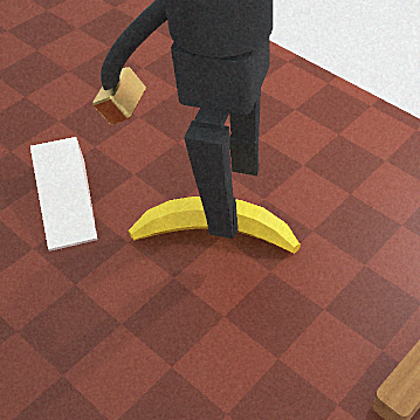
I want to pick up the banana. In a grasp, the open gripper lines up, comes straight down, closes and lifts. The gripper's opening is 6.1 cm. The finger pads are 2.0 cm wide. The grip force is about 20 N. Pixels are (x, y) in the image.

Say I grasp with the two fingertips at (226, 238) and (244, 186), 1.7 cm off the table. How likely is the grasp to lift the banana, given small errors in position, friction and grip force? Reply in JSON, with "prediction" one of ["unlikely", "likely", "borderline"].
{"prediction": "borderline"}
